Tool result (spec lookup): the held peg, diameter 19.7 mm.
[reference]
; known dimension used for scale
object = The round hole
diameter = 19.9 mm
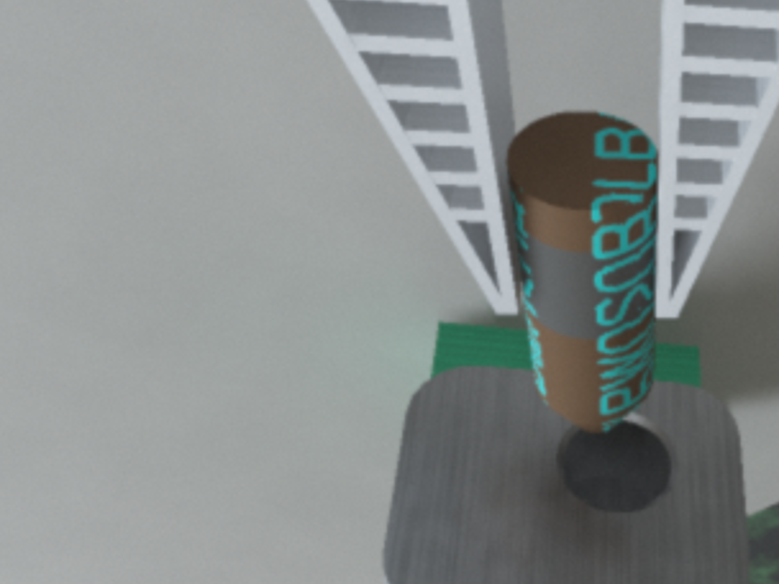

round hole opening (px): (618, 459)
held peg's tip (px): (597, 415)
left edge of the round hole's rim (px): (564, 449)
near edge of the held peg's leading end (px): (593, 432)
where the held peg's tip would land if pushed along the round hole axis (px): (592, 438)
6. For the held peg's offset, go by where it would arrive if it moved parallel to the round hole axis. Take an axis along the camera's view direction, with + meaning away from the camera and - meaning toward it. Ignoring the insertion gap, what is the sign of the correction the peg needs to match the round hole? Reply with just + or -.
-
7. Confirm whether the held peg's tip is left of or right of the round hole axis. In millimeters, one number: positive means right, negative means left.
-5
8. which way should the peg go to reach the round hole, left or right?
right
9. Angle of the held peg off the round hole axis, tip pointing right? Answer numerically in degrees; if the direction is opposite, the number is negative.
8
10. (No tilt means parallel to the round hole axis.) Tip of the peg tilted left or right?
Right
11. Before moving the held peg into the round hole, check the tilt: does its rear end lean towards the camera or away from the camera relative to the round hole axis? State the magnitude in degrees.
1° towards
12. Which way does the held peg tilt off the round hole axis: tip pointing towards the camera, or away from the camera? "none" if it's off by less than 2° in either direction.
none
